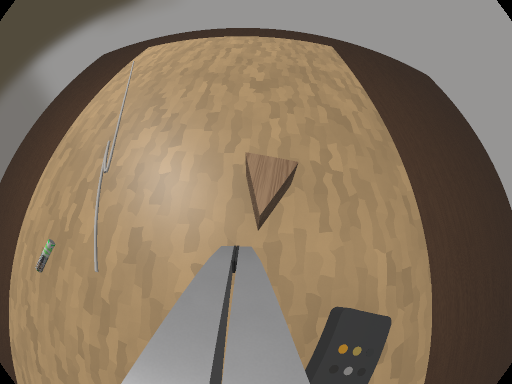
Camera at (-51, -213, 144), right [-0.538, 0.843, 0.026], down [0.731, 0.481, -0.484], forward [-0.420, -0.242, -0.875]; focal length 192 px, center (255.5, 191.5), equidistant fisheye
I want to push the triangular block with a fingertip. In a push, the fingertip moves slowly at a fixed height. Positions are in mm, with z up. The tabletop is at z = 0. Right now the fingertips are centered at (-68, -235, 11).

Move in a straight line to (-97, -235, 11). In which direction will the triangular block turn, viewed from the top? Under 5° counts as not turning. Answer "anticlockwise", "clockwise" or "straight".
anticlockwise

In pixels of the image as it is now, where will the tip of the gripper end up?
(258, 218)

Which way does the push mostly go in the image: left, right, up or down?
up

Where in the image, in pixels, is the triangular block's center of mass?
(266, 185)

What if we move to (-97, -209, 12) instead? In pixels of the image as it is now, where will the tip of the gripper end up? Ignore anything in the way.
(289, 237)

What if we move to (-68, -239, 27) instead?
(229, 242)
